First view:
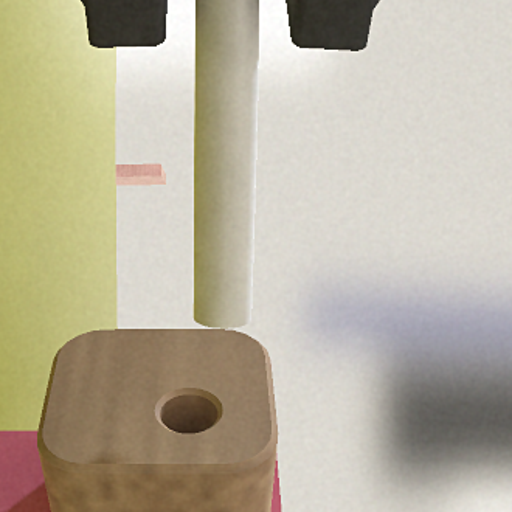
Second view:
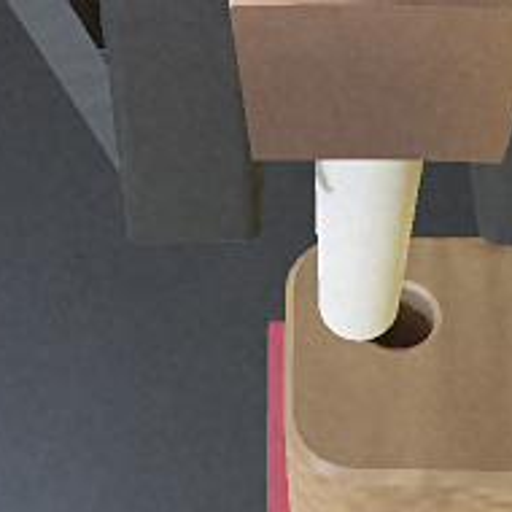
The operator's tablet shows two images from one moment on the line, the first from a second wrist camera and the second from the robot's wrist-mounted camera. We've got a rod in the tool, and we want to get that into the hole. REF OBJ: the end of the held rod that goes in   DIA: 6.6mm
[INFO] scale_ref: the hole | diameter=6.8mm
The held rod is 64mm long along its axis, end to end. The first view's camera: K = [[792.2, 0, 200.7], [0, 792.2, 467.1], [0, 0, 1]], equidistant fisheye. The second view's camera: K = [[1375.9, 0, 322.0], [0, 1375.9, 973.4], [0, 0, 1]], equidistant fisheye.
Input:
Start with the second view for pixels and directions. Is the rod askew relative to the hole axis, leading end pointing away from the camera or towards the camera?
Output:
Away

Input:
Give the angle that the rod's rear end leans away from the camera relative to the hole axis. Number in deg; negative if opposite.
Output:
-14

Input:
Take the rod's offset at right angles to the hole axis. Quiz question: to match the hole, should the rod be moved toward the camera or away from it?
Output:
Away from it

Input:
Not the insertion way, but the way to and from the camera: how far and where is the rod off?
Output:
5.1 mm too close to the camera
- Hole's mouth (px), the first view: (188, 410)
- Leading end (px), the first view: (222, 317)
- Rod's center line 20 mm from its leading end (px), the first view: (225, 142)
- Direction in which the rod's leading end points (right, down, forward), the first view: [-0.01, 0.85, 0.53]
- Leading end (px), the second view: (358, 303)
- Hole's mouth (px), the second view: (397, 315)
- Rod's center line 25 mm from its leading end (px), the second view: (365, 200)
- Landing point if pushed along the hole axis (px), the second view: (356, 358)
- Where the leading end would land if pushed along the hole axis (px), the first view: (221, 383)
